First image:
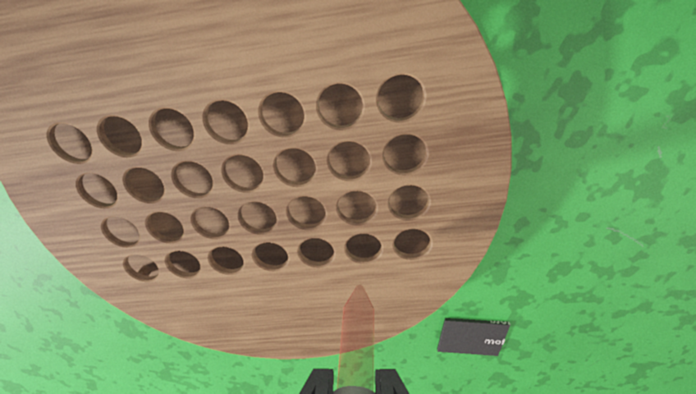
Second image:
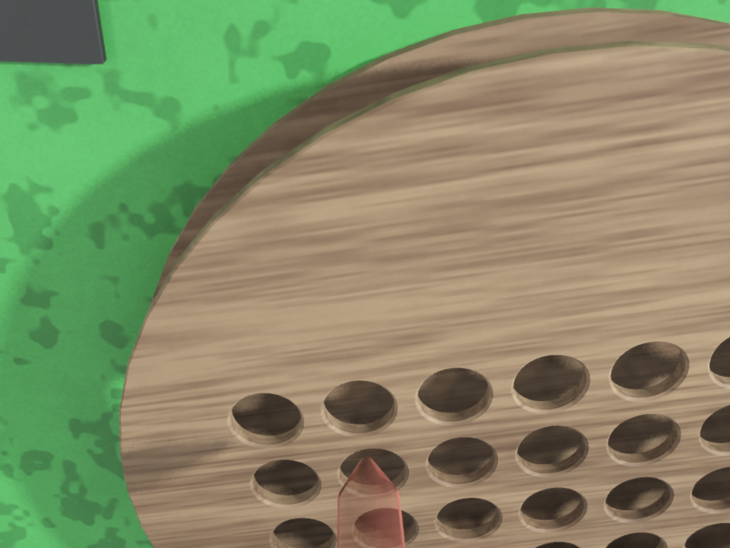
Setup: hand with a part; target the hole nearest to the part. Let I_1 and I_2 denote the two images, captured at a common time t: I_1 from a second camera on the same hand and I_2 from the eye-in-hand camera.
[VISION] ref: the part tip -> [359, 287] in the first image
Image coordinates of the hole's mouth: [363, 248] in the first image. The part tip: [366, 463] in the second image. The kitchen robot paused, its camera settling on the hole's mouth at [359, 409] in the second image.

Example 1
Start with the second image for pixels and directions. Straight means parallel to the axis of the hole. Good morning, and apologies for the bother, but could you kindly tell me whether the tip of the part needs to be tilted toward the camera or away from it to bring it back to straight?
Toward
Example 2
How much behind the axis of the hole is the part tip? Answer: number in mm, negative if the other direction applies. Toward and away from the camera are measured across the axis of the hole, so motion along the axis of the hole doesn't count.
-3.3
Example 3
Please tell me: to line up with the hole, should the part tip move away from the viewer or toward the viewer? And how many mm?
Away, 3.3 mm
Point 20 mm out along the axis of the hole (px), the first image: [362, 288]
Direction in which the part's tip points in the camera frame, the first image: [0.06, -0.62, 0.78]
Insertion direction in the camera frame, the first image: [0.05, -0.51, 0.86]
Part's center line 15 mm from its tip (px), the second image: [370, 530]
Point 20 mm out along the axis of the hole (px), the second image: [360, 495]
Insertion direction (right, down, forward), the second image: [-0.02, -0.55, 0.83]
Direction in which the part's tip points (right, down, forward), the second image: [-0.03, -0.43, 0.90]
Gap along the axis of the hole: 16.1 mm
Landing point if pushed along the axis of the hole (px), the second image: [364, 396]
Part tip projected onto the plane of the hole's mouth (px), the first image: [360, 255]
